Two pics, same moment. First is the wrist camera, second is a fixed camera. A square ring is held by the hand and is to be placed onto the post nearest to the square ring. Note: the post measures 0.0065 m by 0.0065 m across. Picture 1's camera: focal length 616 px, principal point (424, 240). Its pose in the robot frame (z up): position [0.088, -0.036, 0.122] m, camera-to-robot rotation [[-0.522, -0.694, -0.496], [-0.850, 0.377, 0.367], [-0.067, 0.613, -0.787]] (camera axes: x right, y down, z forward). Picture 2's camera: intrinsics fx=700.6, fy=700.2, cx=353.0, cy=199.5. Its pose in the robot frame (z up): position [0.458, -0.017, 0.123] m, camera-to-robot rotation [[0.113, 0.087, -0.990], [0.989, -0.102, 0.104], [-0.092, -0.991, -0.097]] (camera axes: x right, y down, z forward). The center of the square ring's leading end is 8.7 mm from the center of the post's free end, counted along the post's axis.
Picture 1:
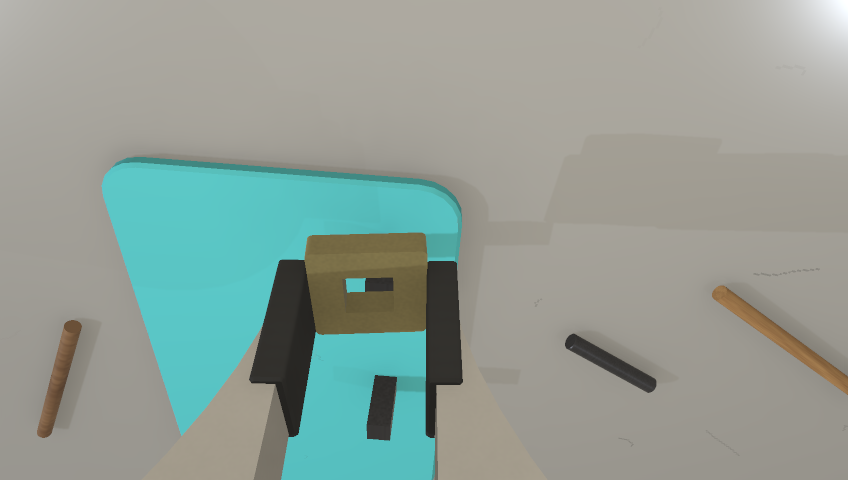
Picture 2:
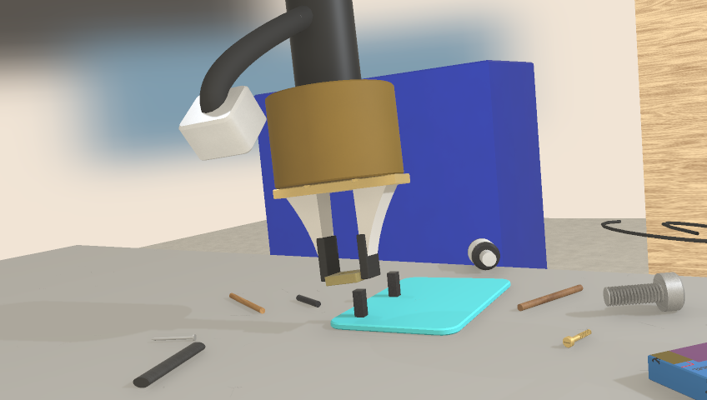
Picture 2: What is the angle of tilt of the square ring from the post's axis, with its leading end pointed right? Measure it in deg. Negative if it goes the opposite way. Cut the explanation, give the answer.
+4
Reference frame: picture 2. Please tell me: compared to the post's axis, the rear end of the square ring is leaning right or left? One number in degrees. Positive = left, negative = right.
+4
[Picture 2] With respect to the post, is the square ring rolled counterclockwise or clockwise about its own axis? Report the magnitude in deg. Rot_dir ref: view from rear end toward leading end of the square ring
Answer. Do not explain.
Counterclockwise, 2°
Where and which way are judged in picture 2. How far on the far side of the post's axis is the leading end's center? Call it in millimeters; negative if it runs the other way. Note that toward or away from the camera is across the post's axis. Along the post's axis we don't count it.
-12.1
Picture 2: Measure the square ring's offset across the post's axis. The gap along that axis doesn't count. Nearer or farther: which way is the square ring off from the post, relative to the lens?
Nearer
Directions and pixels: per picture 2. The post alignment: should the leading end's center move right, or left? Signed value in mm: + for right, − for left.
+5.6
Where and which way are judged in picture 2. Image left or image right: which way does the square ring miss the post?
Image left
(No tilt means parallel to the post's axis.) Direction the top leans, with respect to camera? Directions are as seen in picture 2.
Away from the camera.
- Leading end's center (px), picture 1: (369, 275)
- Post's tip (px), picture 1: (379, 294)
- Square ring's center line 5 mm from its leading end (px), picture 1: (368, 293)
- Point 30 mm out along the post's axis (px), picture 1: (359, 405)
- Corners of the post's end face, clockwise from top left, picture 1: (364, 282), (394, 284), (393, 306), (365, 303)
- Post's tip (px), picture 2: (359, 289)
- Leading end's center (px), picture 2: (349, 281)
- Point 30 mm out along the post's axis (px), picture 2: (354, 244)
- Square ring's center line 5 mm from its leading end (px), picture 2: (348, 273)
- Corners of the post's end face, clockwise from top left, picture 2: (352, 291), (356, 288), (365, 288), (361, 291)
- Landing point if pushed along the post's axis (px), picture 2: (350, 295)
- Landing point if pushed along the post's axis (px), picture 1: (375, 247)
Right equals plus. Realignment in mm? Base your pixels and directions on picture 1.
2.9 mm
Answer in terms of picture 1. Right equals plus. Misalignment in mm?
-2.9 mm
